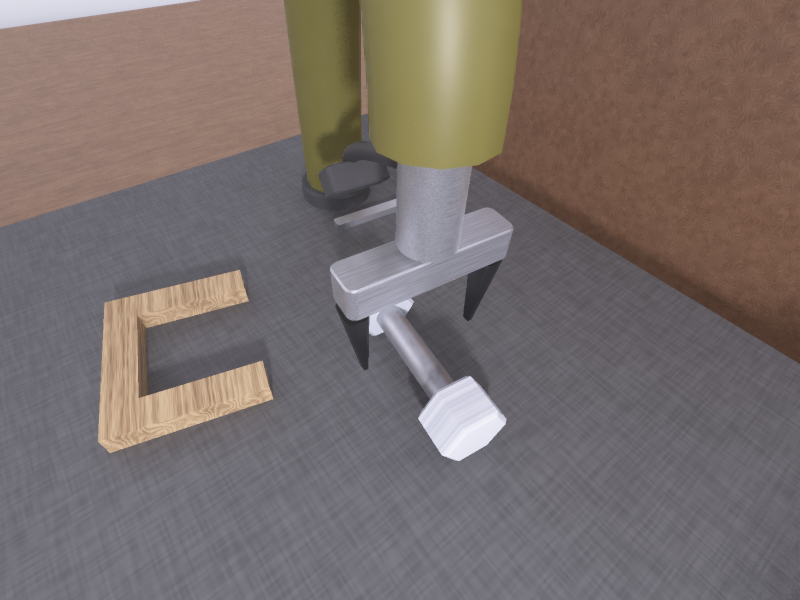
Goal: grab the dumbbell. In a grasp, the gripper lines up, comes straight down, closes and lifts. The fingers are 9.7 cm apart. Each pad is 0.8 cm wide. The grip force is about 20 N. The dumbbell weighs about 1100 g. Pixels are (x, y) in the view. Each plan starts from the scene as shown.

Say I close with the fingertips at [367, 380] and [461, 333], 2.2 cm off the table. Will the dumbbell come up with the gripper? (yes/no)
yes

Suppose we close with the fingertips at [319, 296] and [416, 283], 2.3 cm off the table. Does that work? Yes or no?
No

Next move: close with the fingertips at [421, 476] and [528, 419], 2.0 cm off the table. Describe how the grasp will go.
It slips out as the fingers close.

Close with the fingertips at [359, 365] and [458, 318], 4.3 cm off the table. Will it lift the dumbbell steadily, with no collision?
No

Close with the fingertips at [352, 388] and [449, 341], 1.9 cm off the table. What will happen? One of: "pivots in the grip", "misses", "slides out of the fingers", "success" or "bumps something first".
success

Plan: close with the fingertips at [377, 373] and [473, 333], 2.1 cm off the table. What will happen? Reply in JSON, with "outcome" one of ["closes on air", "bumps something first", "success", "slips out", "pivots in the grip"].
{"outcome": "success"}
